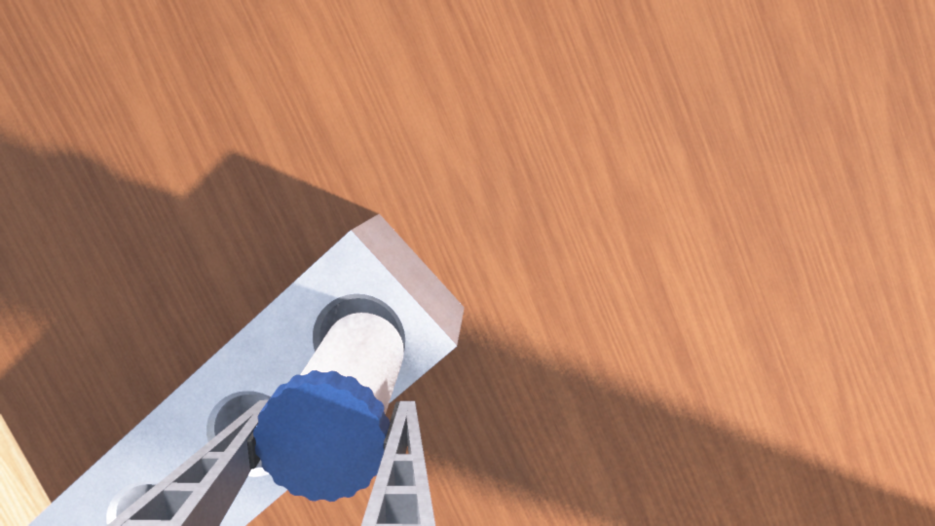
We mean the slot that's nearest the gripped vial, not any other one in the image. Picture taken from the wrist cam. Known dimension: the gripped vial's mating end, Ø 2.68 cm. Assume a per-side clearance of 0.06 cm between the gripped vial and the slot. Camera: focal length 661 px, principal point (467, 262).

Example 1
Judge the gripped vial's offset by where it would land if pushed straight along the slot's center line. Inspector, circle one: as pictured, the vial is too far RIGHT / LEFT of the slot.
Right

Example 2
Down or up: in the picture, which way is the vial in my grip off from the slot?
down

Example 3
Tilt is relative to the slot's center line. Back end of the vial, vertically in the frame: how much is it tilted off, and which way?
5.4°, down

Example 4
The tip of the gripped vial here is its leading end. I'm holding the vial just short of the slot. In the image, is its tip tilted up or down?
Up

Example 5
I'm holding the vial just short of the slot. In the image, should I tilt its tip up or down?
Down
